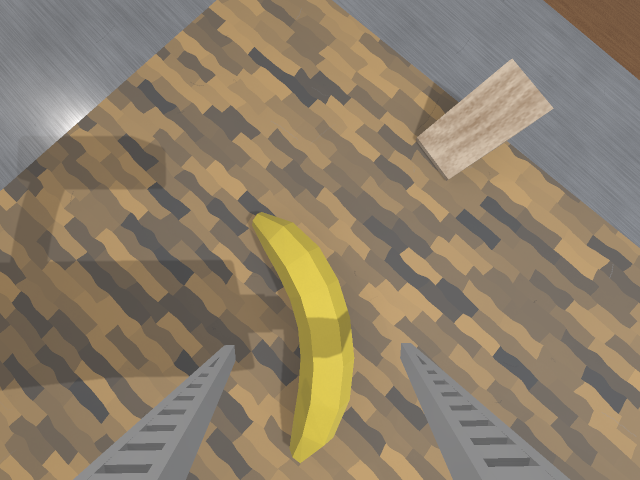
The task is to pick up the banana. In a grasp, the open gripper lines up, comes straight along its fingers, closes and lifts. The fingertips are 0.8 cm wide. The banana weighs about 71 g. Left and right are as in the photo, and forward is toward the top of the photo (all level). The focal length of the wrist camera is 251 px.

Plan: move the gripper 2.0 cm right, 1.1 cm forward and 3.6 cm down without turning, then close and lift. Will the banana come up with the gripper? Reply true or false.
true

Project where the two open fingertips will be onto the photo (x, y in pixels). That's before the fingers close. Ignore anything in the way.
[286, 316] and [412, 314]

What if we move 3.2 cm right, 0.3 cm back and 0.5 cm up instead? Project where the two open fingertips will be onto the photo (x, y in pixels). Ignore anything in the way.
[302, 362] and [475, 359]

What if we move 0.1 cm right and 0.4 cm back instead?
[236, 361] and [402, 358]

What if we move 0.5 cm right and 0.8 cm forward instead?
[246, 334] and [410, 332]

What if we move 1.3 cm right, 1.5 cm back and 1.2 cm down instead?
[268, 375] and [420, 373]

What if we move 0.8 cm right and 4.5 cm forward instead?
[256, 257] and [414, 256]

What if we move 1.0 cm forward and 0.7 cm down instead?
[240, 328] and [395, 326]
